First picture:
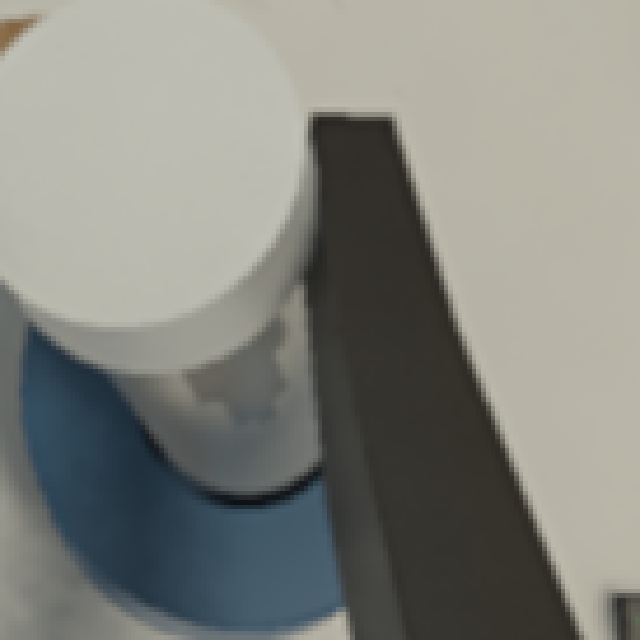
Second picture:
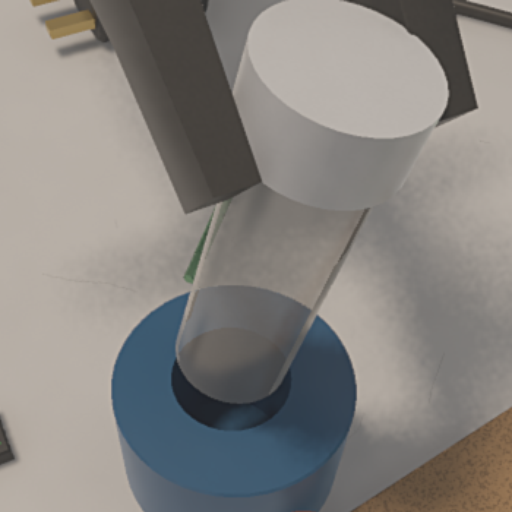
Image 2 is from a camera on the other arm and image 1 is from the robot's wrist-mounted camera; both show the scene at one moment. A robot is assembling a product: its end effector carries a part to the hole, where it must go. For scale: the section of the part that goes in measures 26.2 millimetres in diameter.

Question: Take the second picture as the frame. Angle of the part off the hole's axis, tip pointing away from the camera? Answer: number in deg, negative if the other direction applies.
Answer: -1

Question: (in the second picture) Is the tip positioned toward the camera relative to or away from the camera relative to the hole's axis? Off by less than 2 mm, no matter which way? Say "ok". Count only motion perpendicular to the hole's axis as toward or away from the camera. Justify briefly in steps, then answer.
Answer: Tip at (231, 355), hole at (231, 377)
Gap along the axis ≈ 8.5 mm
Pushed straight in, it lands at (230, 375)
Its miss has a component of 2.1 px away from the camera
Scale that way ≈ 3.58 px/mm
Offset = 2.1 / 3.58 = 0.6 mm
Final answer: ok

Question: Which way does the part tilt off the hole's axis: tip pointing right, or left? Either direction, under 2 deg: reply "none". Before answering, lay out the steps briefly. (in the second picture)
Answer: Tip at (231, 355)
50 mm back along its center line: (290, 208)
If it were straight, that would be at (236, 206)
The difference has a component of 54.4 px right
At about 5.55 px/mm, that's 54.4 / 5.55 = 9.8 mm
Its back end leans asin(9.8 / 50) = 11° that way, so its tip points left
Final answer: Left
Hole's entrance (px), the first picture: (244, 389)
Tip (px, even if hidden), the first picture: (247, 382)
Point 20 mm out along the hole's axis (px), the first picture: (252, 360)
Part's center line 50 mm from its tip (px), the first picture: (185, 259)
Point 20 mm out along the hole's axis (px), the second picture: (233, 330)
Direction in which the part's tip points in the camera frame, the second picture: [-0.22, 0.54, 0.81]
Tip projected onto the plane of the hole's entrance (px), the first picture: (244, 394)

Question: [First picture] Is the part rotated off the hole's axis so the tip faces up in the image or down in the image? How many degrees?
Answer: Down, 4 deg

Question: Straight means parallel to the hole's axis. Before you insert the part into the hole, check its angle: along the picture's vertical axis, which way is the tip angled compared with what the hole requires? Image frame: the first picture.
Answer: Down
